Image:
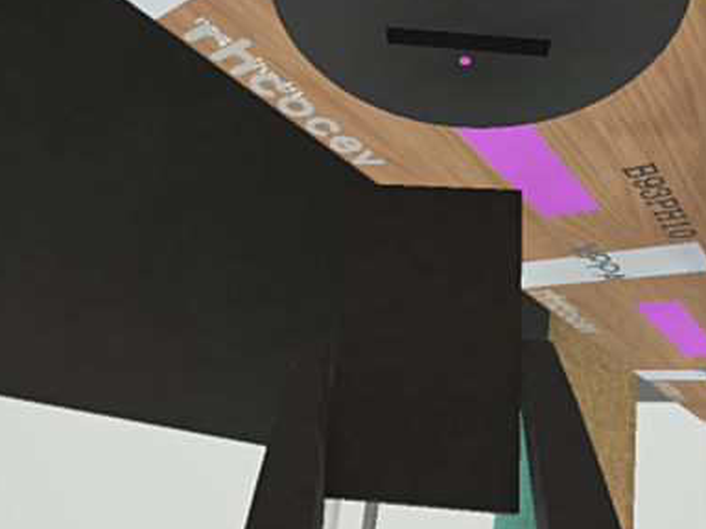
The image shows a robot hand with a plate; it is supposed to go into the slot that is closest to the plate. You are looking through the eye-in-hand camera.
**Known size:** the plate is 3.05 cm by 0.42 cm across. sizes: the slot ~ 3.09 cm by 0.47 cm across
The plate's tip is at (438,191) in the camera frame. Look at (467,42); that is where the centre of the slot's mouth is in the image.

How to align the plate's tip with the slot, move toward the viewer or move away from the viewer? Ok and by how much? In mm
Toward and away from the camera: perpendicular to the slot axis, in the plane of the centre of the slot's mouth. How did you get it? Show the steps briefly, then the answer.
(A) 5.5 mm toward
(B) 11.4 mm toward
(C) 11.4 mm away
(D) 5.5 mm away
Leading end at (438,191), slot at (467,42)
Gap along the axis ≈ 28.9 mm
Pushed straight in, it lands at (454,60)
Its miss has a component of 19.2 px away from the viewer
Scale that way ≈ 3.47 px/mm
Offset = 19.2 / 3.47 = 5.5 mm
So: A
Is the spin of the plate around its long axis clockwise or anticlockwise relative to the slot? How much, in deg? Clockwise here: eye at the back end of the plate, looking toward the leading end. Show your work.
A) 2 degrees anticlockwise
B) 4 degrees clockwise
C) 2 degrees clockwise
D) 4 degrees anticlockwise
Across its leading end, its midline runs from (356,188) to (521,195)
Matched to the slot, that would run from (356,187) to (520,196)
So it's rolled about 2° anticlockwise
So: A
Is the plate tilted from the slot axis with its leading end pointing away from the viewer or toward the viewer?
away
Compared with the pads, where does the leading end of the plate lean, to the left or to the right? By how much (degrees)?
right, 5 degrees
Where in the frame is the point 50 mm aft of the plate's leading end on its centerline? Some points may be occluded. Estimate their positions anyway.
(420,464)
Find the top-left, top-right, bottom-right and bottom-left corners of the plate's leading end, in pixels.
(355,182), (522,188), (519,201), (358,194)
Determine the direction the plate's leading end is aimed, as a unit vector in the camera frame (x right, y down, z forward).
[0.09, -0.93, 0.35]
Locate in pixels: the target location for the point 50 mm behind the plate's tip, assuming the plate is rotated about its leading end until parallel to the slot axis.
(405,464)
